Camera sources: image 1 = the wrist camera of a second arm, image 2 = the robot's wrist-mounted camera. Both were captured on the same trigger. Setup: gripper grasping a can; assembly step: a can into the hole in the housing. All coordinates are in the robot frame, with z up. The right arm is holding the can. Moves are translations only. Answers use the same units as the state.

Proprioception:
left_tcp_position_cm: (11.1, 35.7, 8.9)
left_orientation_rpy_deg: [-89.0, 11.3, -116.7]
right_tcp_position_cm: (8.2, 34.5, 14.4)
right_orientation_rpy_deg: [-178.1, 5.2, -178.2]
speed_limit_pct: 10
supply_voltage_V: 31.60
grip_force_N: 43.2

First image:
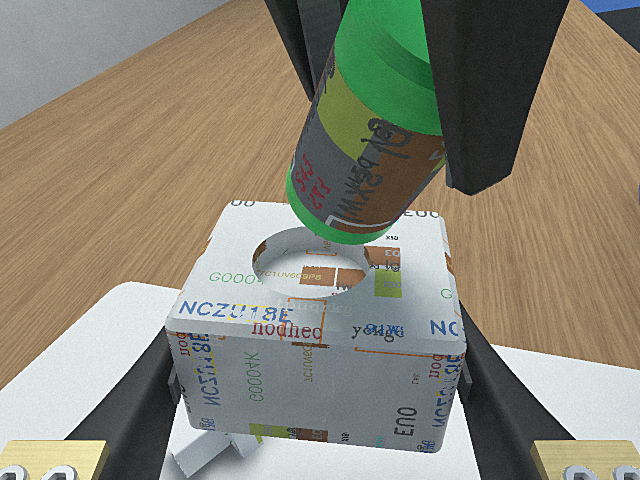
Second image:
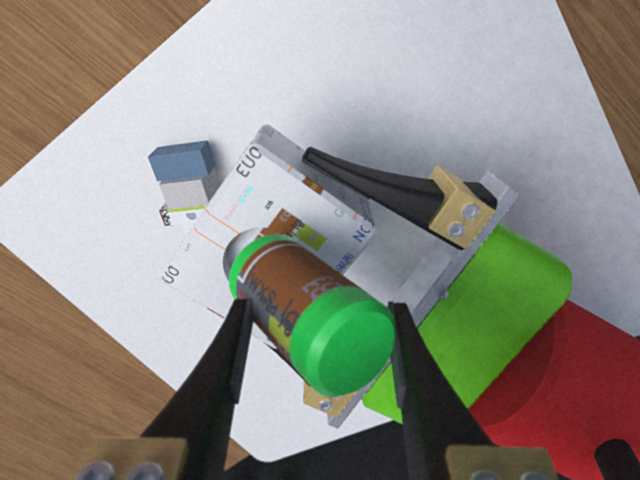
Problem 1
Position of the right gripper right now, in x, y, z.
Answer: (8.2, 34.5, 14.4)
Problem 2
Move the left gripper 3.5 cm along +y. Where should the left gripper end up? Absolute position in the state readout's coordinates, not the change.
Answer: (11.1, 39.2, 8.9)
